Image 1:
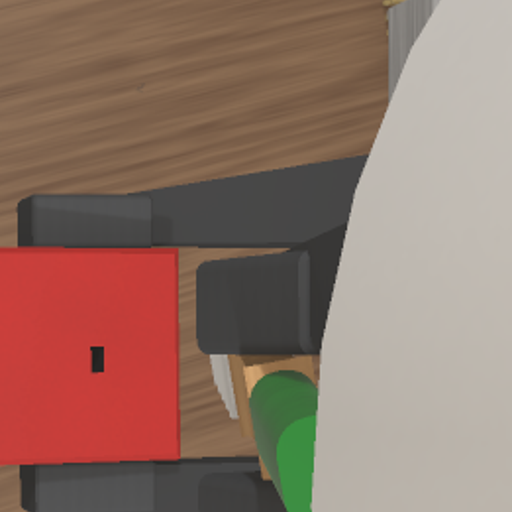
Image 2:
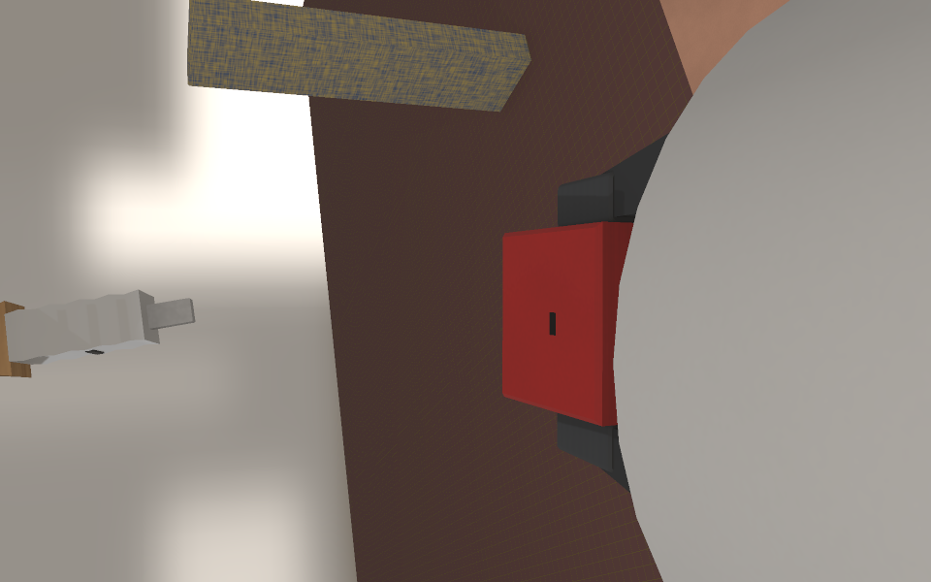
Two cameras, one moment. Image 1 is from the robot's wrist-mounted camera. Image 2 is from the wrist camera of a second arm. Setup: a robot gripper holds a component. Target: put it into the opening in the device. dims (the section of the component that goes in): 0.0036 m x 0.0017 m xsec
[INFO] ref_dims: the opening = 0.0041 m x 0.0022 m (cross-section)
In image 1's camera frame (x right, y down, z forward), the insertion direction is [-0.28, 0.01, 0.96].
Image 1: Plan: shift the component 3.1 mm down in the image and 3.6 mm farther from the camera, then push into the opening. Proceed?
No. Swing the component's back end 10 deg up in the image and 18 deg farther from the camera, pivoting on its leading end. Turn it 12 deg clockwise, as seen from its back end. Then make that move, and slide it straight in.

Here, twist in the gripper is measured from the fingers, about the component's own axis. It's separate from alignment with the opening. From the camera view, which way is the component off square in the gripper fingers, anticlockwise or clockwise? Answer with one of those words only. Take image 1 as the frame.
anticlockwise

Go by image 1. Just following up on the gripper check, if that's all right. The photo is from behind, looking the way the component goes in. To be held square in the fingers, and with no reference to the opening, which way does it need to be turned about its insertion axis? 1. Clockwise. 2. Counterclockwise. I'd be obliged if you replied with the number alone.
1

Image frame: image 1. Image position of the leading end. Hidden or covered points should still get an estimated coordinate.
(235, 337)

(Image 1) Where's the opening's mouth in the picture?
(97, 359)

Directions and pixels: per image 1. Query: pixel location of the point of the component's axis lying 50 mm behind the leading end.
(297, 436)

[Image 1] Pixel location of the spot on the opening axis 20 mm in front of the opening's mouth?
(141, 360)

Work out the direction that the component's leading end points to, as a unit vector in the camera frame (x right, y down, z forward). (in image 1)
[0.03, -0.17, 0.99]

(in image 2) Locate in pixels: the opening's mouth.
(552, 323)

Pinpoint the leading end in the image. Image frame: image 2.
(192, 310)

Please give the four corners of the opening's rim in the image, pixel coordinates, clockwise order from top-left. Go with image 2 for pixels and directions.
(549, 312), (555, 312), (555, 335), (549, 334)

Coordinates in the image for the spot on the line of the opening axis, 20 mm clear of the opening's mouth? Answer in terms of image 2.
(451, 326)

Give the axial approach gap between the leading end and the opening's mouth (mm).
61.7 mm

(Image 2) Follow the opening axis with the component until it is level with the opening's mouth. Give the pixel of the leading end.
(542, 305)

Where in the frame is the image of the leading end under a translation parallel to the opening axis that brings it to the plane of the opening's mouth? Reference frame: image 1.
(76, 339)
